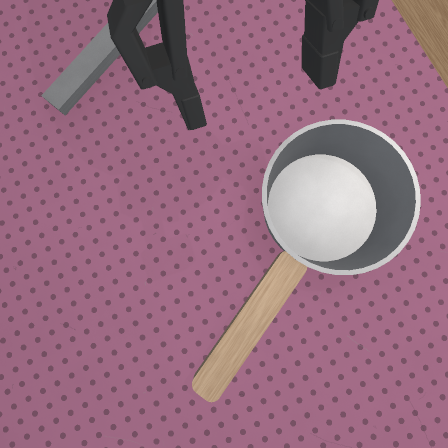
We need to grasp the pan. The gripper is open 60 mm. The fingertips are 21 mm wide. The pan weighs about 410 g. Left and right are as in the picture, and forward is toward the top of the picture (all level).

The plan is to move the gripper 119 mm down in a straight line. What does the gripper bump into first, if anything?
The pan
